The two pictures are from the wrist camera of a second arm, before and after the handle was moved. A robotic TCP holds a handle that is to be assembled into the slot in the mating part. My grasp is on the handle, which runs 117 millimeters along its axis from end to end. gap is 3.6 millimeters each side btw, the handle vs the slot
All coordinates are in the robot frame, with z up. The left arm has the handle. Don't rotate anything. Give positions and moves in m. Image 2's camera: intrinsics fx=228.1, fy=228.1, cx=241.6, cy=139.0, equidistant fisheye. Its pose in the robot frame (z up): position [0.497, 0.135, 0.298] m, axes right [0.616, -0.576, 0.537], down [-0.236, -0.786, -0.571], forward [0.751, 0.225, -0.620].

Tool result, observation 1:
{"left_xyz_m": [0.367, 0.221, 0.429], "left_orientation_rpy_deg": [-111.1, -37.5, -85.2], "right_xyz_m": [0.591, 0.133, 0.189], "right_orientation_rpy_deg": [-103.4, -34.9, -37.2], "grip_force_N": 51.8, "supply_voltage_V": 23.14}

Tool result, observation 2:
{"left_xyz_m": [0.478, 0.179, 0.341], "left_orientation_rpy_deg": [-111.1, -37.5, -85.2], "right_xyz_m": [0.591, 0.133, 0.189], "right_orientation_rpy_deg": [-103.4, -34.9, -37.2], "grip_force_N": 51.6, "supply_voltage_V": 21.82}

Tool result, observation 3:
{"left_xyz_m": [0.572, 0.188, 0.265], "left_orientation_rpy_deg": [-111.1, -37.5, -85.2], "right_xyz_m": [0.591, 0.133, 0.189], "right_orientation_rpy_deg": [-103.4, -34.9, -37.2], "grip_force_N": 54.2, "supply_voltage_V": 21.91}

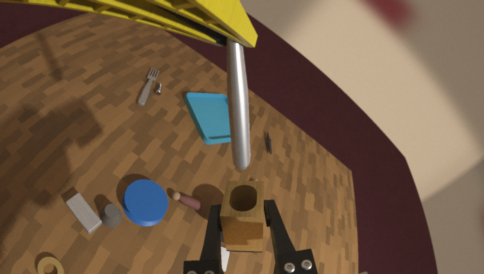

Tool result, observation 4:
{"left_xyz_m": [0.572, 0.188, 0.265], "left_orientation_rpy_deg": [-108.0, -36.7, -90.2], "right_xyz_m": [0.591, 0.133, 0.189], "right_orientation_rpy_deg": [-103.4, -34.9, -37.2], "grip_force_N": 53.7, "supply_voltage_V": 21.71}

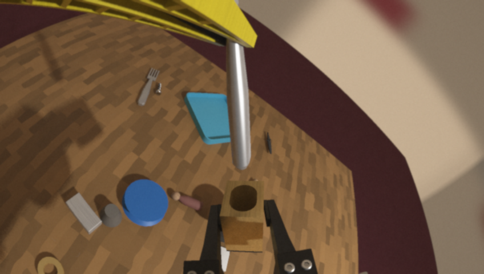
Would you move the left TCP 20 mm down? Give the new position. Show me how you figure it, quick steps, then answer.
Now at [0.572, 0.188, 0.265]
Move by [0.000, 0.000, -0.020]
x: 0.572 + 0.000 = 0.572
y: 0.188 + 0.000 = 0.188
z: 0.265 - 0.020 = 0.245
Answer: [0.572, 0.188, 0.245]

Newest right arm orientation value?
[-103.4, -34.9, -37.2]
